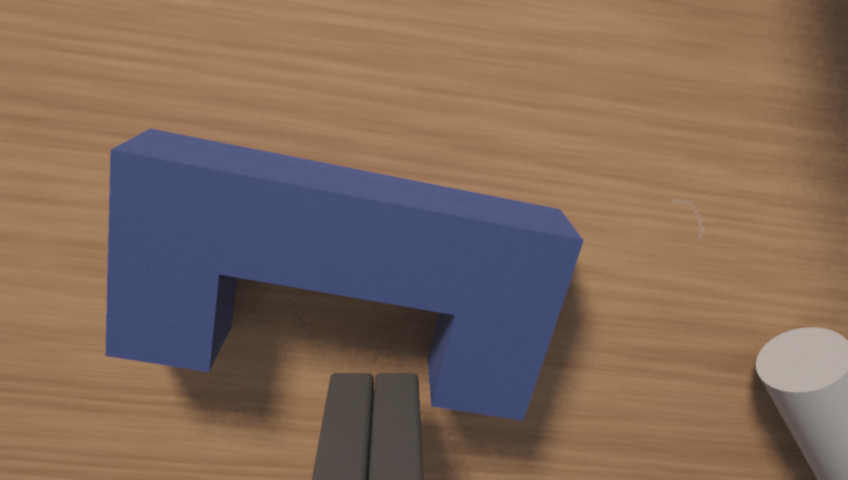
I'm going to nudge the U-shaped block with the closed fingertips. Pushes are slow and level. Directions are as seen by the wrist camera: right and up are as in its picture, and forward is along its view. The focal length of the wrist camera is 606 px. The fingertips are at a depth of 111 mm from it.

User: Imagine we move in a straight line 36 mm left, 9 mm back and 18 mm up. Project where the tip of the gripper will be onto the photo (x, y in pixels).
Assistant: [159, 306]

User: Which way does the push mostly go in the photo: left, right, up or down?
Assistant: left

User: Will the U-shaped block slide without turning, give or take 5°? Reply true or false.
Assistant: false
